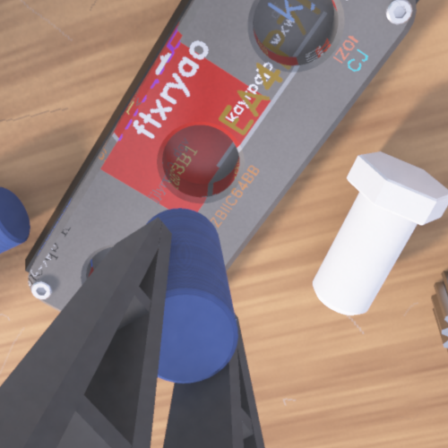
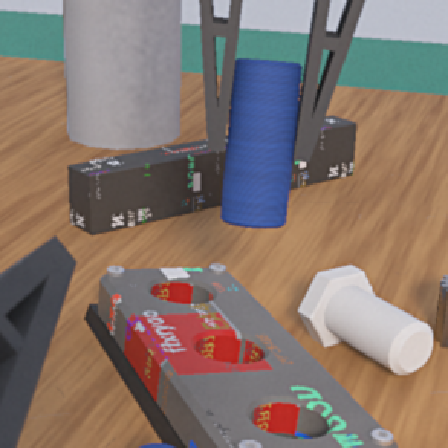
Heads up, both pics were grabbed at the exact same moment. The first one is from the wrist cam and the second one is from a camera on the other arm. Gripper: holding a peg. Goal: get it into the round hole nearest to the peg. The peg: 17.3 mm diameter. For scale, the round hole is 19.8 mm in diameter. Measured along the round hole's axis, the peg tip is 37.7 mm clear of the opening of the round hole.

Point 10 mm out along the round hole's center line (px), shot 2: (234, 313)
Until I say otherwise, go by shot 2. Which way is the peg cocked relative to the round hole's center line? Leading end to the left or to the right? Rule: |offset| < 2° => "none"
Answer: Right
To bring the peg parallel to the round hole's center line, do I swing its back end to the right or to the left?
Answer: Right
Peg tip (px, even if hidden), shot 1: (179, 245)
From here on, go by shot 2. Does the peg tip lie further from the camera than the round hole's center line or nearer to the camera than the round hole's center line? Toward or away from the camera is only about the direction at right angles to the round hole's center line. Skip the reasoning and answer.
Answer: Nearer
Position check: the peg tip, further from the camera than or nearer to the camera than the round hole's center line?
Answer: Nearer
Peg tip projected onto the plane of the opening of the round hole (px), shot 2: (234, 353)
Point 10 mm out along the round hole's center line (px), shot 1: (198, 179)
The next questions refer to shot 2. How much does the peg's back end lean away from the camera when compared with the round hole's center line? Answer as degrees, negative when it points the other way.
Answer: 8
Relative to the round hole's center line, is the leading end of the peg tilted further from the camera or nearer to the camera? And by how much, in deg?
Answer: 8° nearer
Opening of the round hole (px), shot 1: (200, 163)
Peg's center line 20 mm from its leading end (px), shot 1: (181, 284)
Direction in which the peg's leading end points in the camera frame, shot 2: [-0.08, 0.95, 0.29]
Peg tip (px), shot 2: (253, 223)
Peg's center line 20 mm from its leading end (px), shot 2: (260, 145)
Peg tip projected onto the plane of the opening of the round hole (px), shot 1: (189, 176)
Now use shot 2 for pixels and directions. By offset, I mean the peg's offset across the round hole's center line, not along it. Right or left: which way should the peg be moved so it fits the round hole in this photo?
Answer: left
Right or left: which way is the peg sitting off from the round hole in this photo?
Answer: right
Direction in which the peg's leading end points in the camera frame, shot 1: [-0.05, -0.35, 0.94]
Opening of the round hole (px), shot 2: (230, 346)
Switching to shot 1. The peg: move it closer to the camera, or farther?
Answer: Closer
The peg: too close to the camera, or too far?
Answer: Too far
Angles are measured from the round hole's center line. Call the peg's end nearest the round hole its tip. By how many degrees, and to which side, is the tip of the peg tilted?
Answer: 5° to the left
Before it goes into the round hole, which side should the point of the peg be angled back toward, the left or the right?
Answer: It should be angled back toward the right.
